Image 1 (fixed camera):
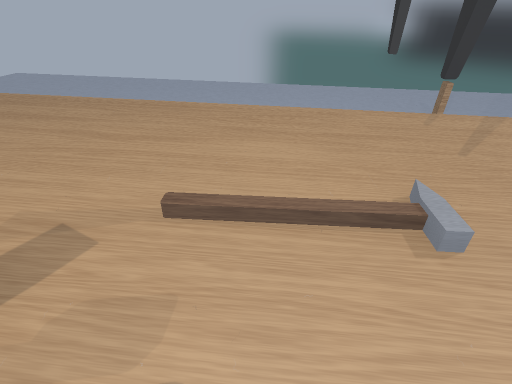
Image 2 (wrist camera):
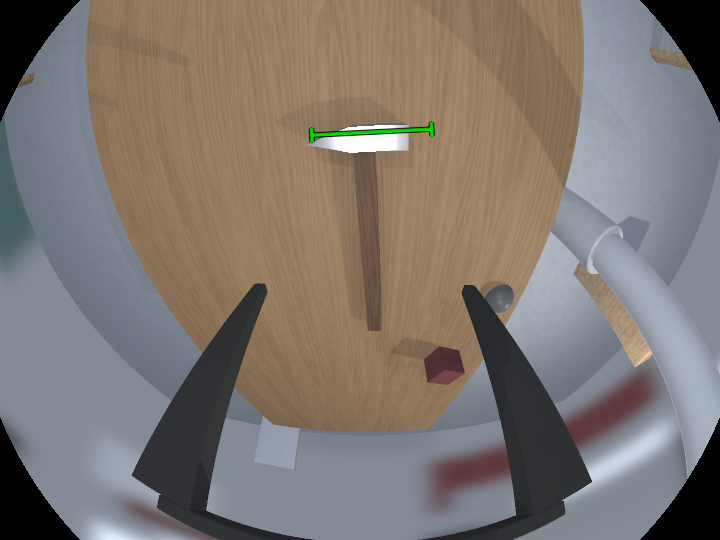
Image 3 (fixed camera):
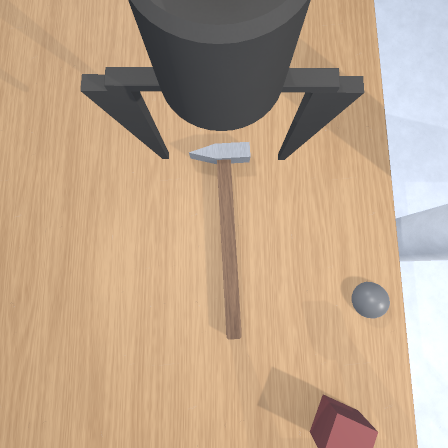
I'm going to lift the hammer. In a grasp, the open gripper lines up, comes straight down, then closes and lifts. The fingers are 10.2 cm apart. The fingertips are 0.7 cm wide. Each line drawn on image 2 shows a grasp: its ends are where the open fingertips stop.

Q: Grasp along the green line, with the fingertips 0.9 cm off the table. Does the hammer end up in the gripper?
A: No.
